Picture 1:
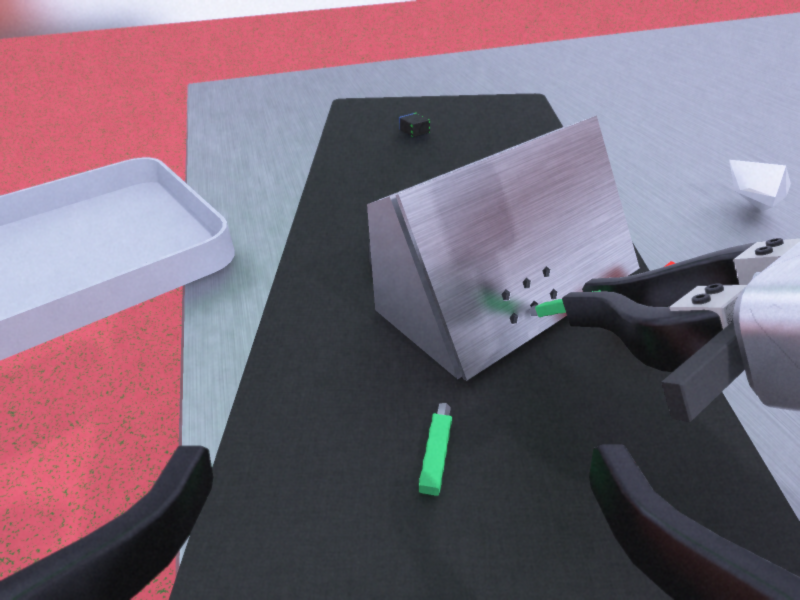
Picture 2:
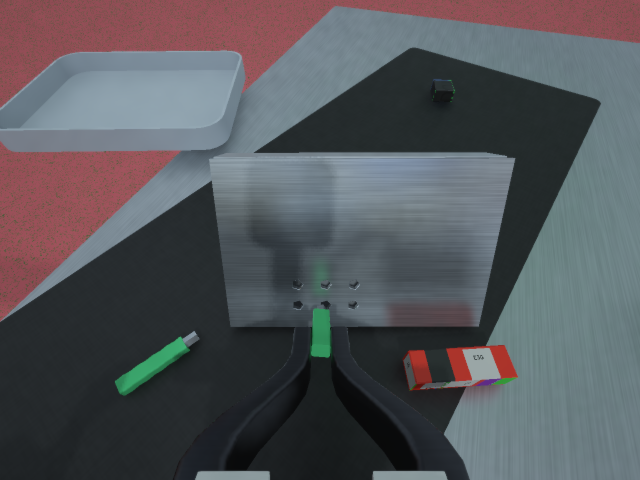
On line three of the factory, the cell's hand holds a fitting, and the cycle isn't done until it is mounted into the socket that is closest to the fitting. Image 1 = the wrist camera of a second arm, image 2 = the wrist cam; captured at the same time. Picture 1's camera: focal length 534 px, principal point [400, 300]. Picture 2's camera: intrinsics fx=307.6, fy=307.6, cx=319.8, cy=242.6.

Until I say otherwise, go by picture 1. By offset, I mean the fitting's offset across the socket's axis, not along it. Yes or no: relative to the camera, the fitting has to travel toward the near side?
No
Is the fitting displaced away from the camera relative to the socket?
No
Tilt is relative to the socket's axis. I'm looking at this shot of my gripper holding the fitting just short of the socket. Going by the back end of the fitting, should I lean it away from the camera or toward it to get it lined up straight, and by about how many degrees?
Away from the camera, 4°
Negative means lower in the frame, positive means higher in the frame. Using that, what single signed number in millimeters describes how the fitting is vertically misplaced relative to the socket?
-2.6 mm
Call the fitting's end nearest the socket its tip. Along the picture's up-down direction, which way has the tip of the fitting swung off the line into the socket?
Downward
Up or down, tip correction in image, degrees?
Up 9°
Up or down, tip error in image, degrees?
Down 9°
